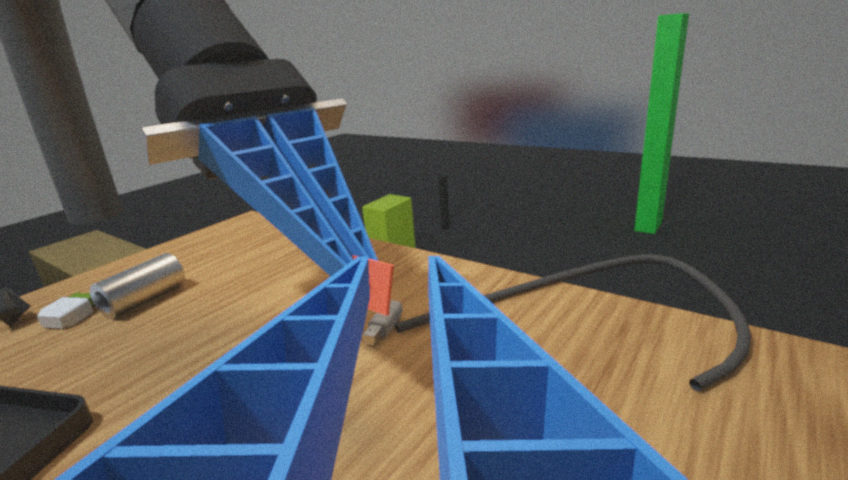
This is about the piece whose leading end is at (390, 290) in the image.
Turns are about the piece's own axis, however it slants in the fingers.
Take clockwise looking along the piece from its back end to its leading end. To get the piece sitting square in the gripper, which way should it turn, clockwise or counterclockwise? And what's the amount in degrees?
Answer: 20 degrees clockwise
